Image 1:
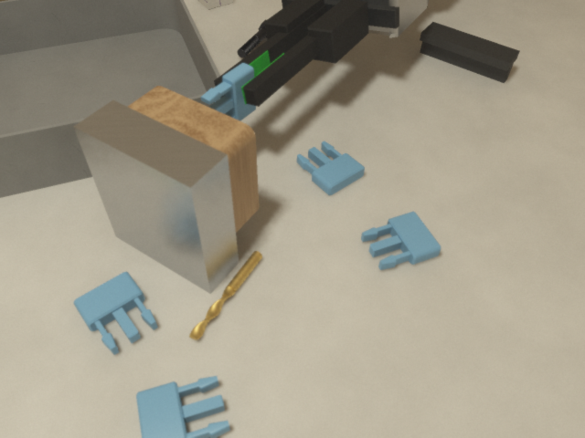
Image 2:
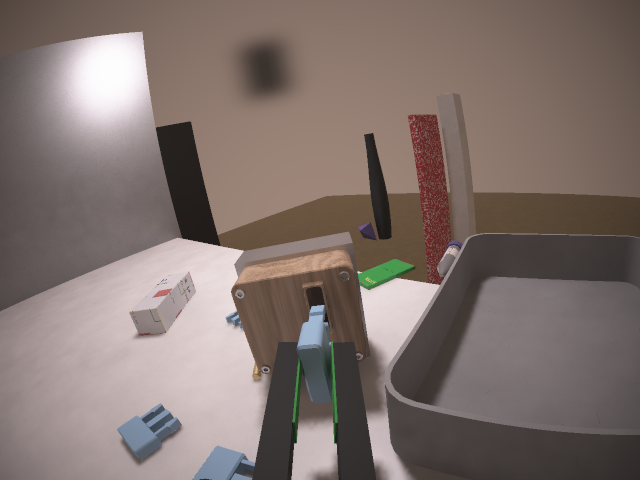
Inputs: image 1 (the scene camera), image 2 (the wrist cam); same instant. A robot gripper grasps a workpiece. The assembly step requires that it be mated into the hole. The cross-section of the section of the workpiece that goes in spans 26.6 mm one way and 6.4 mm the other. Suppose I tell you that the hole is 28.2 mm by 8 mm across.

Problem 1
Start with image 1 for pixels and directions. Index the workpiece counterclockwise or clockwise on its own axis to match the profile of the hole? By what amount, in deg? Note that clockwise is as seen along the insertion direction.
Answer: counterclockwise, 1°
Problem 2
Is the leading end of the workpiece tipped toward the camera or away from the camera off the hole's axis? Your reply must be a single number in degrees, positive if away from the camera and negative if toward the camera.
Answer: 3
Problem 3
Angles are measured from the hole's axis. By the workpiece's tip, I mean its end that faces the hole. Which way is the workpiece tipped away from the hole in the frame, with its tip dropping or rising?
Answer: rising
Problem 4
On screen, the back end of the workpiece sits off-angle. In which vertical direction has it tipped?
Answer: Down
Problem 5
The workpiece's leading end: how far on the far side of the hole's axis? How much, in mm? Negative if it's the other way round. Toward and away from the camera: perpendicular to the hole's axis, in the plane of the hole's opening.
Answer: 2.7
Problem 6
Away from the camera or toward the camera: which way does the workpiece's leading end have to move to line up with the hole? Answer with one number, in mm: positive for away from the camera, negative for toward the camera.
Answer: -2.7
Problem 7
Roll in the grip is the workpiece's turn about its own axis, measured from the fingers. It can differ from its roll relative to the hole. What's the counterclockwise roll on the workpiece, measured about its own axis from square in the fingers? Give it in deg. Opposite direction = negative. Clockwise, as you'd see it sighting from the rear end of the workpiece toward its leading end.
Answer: 10
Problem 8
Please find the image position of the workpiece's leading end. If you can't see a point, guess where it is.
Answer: (207, 116)
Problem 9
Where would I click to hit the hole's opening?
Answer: (195, 125)
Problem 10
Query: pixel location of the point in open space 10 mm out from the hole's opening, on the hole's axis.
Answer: (207, 115)
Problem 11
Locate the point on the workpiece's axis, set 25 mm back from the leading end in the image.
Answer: (237, 95)
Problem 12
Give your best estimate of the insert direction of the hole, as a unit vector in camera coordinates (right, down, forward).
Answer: [-0.55, 0.63, -0.55]
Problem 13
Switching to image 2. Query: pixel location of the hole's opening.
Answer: (318, 311)
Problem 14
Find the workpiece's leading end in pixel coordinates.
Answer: (322, 327)
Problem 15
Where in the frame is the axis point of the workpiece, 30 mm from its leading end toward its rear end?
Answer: (317, 367)
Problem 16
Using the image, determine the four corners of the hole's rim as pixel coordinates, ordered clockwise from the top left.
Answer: (305, 288), (321, 285), (331, 333), (316, 335)
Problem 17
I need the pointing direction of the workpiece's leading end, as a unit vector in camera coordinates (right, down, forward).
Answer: [0.08, -0.29, 0.95]
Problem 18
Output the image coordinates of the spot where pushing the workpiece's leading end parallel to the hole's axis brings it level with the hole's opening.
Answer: (322, 315)
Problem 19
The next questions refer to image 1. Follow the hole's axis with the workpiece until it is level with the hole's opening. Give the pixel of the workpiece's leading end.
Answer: (193, 127)
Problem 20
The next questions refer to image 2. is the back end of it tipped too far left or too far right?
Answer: left
